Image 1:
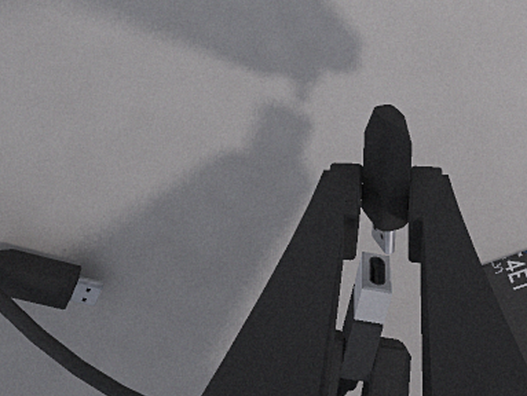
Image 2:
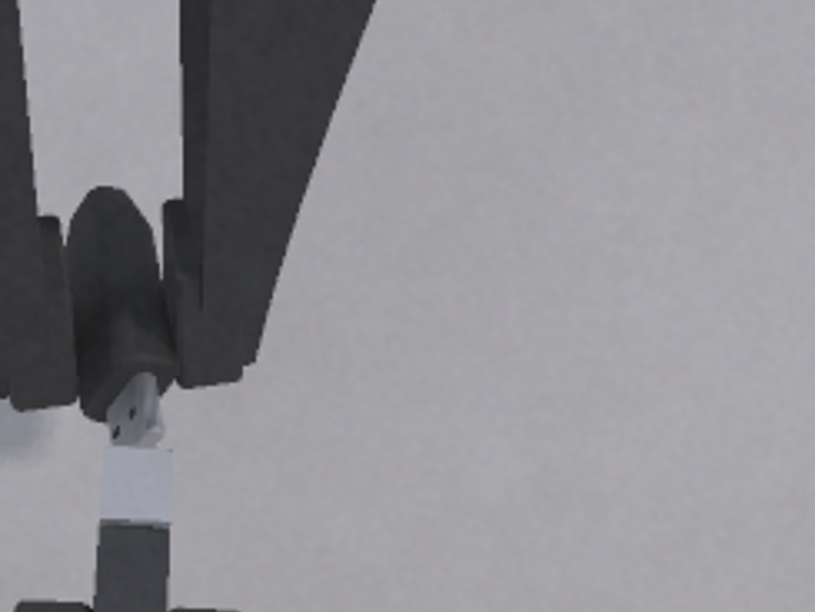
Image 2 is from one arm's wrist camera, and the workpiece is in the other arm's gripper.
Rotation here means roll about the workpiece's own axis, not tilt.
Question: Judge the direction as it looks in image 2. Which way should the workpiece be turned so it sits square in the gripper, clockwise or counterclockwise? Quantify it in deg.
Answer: Counterclockwise, 28 degrees

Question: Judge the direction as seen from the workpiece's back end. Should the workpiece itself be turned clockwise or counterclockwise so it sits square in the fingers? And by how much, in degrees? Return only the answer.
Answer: Clockwise, 28 degrees
